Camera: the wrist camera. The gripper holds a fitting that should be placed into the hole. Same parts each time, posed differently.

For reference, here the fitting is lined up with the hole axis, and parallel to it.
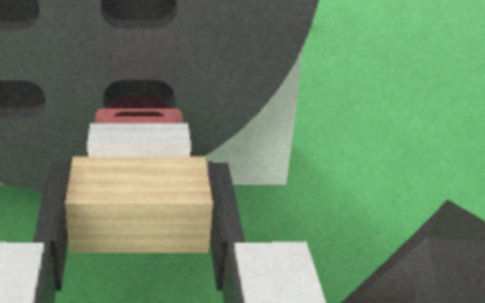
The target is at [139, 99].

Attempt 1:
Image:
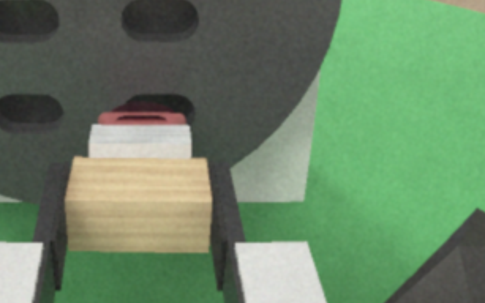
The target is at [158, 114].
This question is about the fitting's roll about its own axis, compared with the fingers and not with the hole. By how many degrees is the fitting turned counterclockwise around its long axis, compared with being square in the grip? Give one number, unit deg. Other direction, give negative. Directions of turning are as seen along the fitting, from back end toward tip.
0
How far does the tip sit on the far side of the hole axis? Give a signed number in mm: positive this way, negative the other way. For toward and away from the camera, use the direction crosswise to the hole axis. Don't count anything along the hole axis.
-1
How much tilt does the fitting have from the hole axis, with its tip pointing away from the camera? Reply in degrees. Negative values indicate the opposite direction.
0
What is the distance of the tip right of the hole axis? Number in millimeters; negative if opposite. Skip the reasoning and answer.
-5
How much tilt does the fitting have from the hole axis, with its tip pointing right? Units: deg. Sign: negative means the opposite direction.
1
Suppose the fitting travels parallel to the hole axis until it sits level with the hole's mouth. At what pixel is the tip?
[142, 111]
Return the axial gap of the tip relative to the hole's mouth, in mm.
0 mm

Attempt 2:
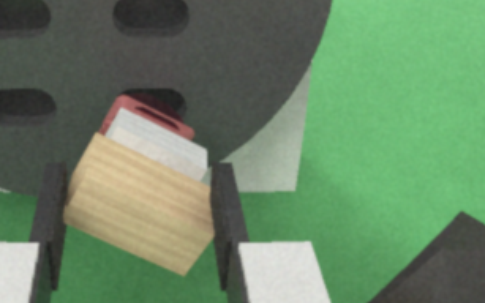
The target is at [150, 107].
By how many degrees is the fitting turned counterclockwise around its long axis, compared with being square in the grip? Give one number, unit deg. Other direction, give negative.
-27
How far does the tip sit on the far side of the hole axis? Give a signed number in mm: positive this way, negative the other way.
-2
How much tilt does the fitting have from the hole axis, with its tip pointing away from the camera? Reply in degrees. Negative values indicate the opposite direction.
0
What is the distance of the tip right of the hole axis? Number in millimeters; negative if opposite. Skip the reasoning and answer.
0
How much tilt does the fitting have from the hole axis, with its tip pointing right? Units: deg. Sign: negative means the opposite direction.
4
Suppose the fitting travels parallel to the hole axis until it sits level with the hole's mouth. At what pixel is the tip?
[150, 102]
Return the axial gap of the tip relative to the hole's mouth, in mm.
3 mm

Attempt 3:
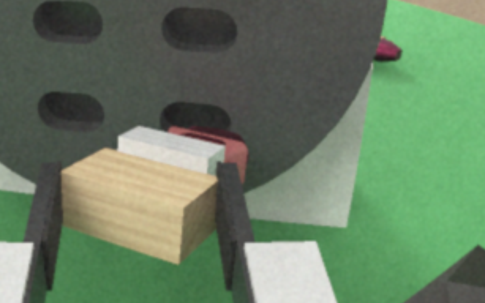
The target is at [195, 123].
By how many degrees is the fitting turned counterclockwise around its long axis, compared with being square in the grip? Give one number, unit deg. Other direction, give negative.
-3
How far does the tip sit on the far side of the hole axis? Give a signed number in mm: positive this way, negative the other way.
0
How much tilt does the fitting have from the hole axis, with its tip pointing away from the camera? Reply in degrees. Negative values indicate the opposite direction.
3
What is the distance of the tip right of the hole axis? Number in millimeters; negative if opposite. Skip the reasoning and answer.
10
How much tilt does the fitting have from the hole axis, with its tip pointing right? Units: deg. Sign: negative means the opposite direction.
20
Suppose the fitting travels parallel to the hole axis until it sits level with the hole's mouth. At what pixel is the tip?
[228, 132]
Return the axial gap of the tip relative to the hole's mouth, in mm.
6 mm

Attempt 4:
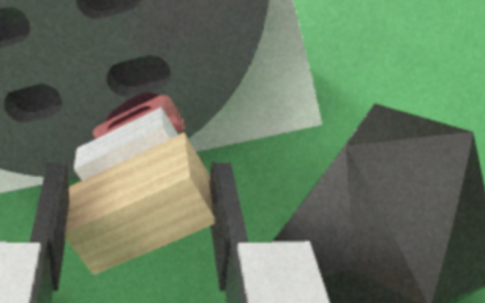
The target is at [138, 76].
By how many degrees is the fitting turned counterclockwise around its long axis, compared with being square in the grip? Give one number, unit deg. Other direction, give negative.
29
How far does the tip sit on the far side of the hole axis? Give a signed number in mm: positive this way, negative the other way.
-3
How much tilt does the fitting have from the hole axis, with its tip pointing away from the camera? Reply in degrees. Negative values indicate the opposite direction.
4
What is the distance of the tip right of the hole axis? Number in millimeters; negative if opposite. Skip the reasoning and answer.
3
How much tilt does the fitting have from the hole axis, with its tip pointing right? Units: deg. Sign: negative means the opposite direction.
-7
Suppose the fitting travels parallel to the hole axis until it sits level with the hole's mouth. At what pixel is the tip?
[148, 71]
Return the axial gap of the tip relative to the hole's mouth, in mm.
23 mm

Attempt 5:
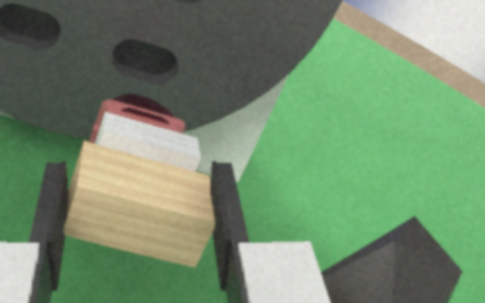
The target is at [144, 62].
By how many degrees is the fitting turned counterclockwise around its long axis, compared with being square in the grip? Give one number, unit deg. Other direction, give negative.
-18
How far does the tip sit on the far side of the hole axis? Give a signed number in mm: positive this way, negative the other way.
5
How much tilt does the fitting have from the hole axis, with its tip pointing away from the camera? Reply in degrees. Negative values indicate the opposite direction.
0
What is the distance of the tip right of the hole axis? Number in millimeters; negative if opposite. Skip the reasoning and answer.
-2
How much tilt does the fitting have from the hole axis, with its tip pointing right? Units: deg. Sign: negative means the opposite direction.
0
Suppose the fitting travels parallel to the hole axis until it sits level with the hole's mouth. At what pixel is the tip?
[138, 77]
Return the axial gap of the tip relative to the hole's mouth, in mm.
20 mm

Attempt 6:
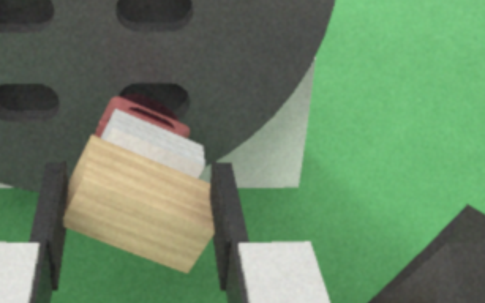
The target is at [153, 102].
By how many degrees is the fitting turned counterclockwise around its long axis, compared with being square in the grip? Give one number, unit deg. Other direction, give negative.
-25
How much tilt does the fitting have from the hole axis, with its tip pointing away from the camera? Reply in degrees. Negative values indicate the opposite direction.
0
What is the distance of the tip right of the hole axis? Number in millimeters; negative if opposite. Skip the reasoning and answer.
-3
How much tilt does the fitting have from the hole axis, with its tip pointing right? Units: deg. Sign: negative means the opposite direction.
2
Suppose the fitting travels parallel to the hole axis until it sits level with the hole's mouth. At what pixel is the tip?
[145, 102]
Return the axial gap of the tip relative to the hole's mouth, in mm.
3 mm

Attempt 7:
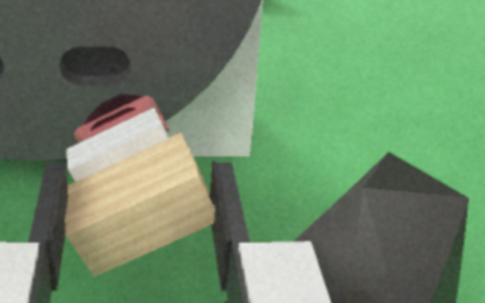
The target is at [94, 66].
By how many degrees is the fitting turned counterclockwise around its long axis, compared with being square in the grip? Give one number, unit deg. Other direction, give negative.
25
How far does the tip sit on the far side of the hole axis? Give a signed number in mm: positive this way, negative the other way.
7
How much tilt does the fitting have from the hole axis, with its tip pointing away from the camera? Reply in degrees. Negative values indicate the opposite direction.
1
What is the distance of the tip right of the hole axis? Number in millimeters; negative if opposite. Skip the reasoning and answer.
7
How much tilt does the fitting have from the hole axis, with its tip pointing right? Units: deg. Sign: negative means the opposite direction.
-8
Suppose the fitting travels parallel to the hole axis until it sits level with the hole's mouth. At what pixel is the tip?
[116, 90]
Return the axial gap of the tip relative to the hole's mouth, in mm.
12 mm
